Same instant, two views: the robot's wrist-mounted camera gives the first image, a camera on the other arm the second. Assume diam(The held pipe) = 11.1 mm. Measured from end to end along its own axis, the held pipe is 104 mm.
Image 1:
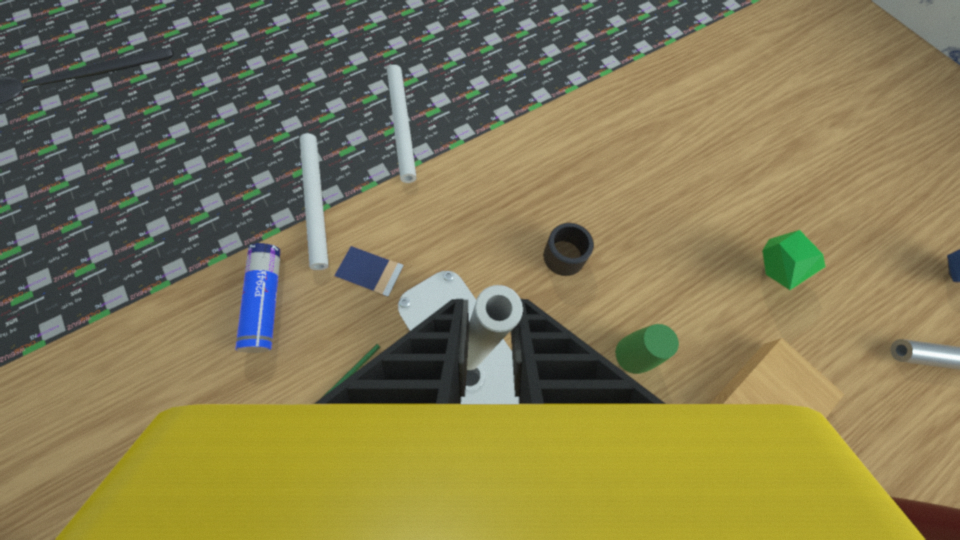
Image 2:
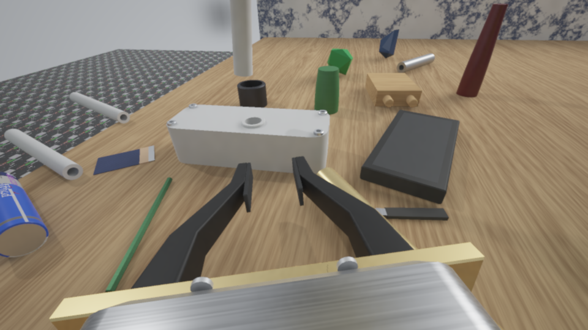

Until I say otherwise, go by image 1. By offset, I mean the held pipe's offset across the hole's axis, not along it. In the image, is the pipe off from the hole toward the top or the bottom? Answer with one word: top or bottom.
top
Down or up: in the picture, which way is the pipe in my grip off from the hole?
up
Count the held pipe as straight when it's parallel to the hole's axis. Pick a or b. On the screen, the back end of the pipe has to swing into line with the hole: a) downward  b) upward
b
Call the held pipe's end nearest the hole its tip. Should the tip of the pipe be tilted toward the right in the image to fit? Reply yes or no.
yes
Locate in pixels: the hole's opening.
(469, 375)
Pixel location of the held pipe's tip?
(469, 357)
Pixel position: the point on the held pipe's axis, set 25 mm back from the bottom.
(473, 351)
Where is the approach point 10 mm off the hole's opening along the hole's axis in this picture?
(469, 372)
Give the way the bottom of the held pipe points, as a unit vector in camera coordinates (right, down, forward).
[-0.11, 0.31, 0.94]
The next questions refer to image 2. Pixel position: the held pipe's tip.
(243, 73)
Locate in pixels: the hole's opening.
(253, 120)
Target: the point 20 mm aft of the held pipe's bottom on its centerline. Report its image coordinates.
(242, 37)
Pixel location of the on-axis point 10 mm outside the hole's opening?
(251, 106)
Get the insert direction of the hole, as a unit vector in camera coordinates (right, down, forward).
[0.02, 0.82, 0.58]
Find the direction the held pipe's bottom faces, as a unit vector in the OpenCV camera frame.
[-0.08, 0.82, 0.57]
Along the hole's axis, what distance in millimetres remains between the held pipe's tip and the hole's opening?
30 mm
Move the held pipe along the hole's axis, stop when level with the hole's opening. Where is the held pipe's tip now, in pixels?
(249, 119)
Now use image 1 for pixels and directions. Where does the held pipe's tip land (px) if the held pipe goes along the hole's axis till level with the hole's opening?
(470, 367)
